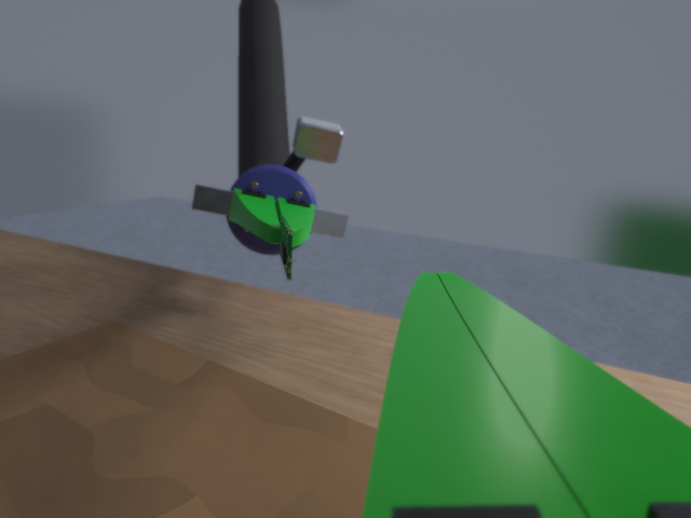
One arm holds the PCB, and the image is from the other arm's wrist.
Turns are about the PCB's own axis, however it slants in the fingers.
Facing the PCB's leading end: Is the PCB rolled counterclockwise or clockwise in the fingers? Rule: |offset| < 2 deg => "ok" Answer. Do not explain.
Counterclockwise
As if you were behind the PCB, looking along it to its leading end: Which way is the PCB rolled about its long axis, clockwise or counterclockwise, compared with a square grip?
Clockwise
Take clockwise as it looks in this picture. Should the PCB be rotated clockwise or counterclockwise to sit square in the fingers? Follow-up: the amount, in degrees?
9.8 deg clockwise
